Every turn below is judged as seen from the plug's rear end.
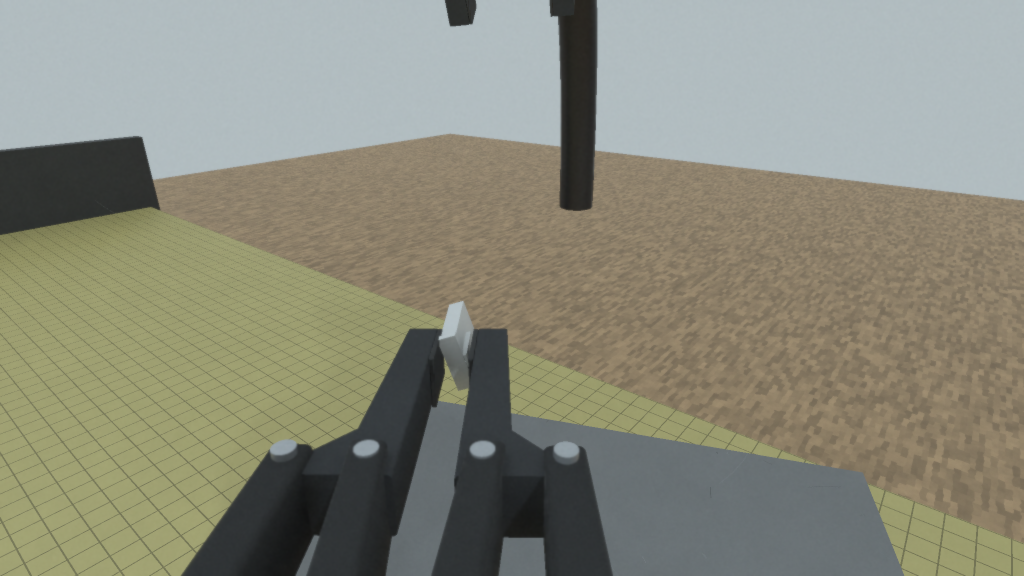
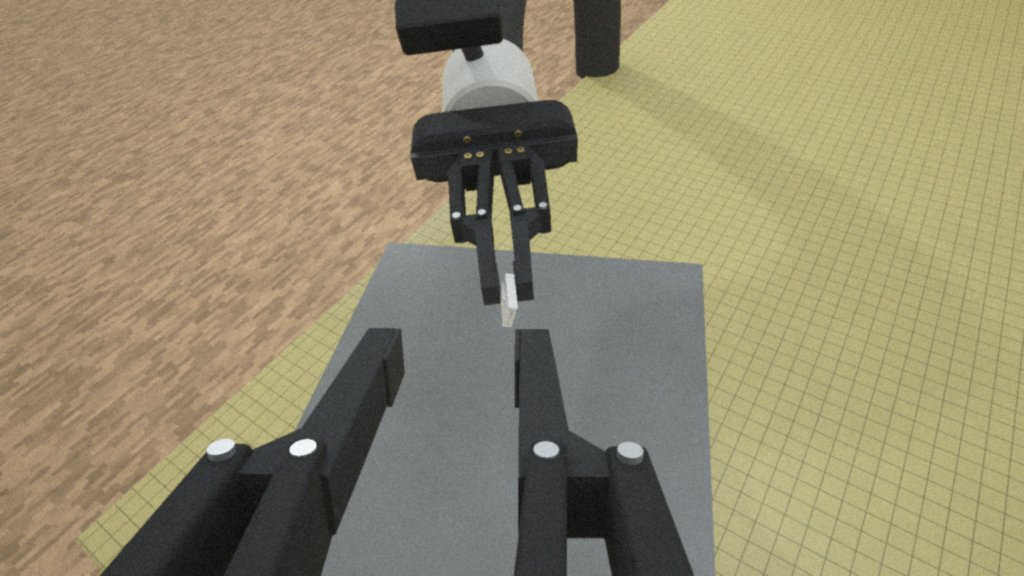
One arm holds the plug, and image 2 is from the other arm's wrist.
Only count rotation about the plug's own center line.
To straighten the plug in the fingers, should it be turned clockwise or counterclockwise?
clockwise
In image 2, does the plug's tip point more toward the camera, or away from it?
toward
